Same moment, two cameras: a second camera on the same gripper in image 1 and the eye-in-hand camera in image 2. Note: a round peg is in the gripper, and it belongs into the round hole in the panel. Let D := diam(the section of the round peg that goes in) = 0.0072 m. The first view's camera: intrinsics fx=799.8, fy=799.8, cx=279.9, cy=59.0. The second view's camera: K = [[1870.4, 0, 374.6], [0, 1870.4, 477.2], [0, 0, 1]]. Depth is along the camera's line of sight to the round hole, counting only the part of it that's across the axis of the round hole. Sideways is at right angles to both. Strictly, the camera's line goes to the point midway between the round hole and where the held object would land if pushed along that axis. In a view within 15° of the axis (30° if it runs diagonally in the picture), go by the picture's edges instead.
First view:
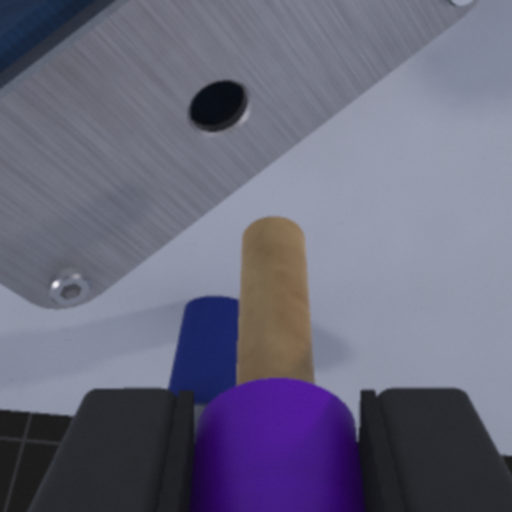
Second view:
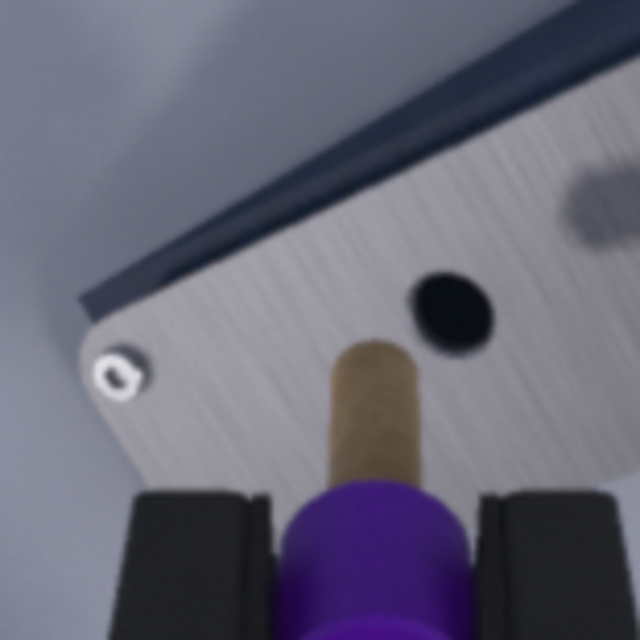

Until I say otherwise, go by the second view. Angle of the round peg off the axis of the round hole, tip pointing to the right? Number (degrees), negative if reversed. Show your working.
Tip at [375, 371]
30 mm back along its center line: [375, 601]
If it were straight, that would be at [217, 562]
The difference has a component of 146.5 px to the right
At about 14.57 px/mm, that's 146.5 / 14.57 = 10.1 mm
Its tail end leans asin(10.1 / 30) = 20° that way, so its tip points to the left
So: -20
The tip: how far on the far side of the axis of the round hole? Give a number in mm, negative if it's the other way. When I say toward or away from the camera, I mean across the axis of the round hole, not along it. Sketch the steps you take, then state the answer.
The second view: tip at [375, 371], round hole at [450, 315]
The first view: tip at [273, 235], round hole at [220, 108]
Let g be the gap along the axis, d the offset away from the second view's camera, and s the offset to the right in the second view
s ≈ -2.0 mm
In the second view it looks 7.4 mm out along the axis: 0.53 g + 0.85 d + 0.01 s = 7.4
In the first view it looks 15.4 mm out along the axis: 0.63 g - 0.43 d - 0.65 s = 15.4
Solving: g = 19.9 mm, d = -3.7 mm
So: -3.7
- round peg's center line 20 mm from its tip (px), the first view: [275, 382]
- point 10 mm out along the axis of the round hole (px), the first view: [246, 154]
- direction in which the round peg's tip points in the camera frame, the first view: [-0.02, -0.48, 0.88]
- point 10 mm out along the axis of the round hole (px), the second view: [412, 362]
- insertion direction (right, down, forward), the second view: [0.36, -0.48, 0.80]
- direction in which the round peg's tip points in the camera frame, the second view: [0.00, -0.57, 0.82]
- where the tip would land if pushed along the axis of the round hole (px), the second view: [454, 274]
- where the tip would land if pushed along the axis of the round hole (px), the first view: [218, 134]
